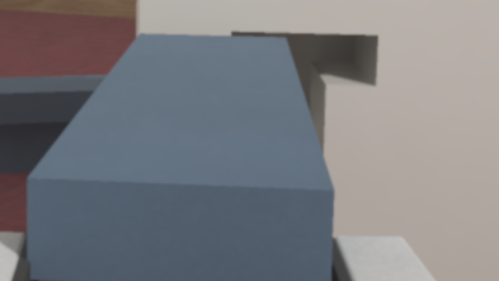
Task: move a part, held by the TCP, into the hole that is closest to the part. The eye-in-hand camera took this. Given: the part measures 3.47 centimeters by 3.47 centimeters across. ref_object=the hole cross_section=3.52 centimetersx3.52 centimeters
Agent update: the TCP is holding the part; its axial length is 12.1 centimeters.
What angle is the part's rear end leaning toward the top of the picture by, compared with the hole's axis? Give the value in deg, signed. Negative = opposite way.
-0.6
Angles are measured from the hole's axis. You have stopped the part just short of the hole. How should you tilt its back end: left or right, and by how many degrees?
Right, 1.6°
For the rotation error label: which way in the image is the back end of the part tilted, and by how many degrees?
Left, 1.6°
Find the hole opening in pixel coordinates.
x=302, y=105
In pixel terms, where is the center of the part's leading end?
x=210, y=107
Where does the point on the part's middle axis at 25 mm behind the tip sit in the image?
x=207, y=132
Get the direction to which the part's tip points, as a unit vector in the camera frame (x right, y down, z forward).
[0.07, -0.11, 0.99]
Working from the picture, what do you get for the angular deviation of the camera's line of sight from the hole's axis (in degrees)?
12.6
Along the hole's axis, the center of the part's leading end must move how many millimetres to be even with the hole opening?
Can't tell exactly when looking along the axis: probably 0 to 21 mm. A side view would settle it.
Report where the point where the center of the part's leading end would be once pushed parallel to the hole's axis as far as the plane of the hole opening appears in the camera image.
x=210, y=105
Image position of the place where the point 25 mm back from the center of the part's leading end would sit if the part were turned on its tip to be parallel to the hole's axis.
x=210, y=130
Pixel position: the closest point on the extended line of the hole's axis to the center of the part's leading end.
x=302, y=107
